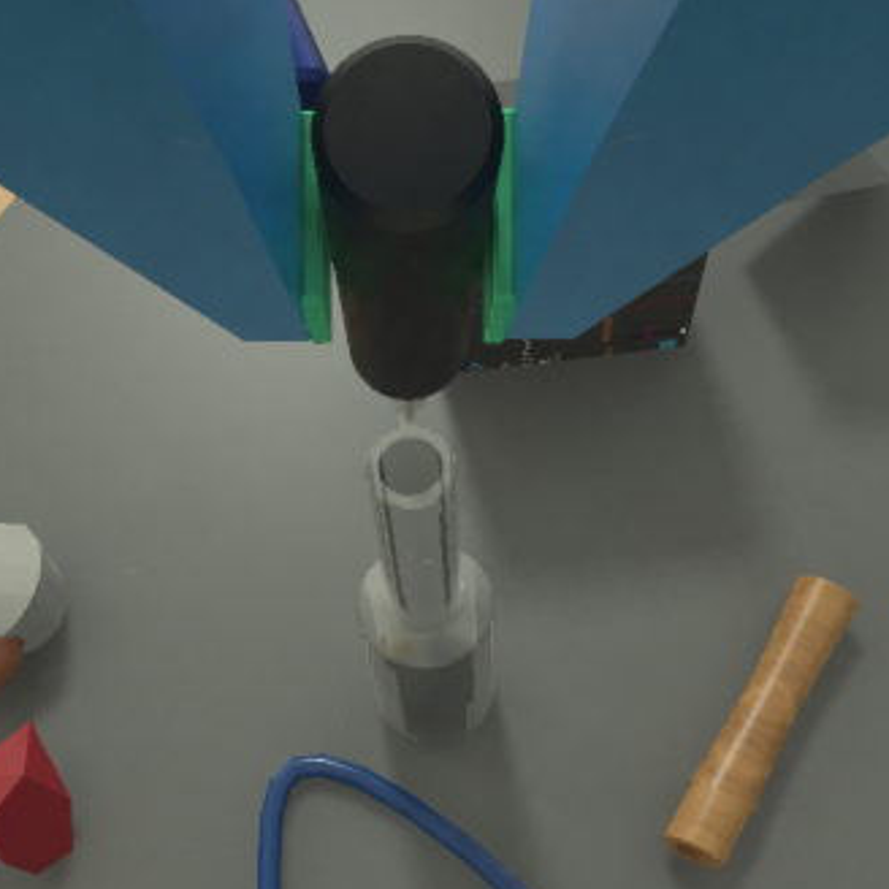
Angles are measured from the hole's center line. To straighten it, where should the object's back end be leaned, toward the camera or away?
It should be leaned away from the camera.
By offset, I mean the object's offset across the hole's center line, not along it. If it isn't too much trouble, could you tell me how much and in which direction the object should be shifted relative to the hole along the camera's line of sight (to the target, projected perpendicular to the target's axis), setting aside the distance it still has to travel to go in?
5.7 mm toward the camera
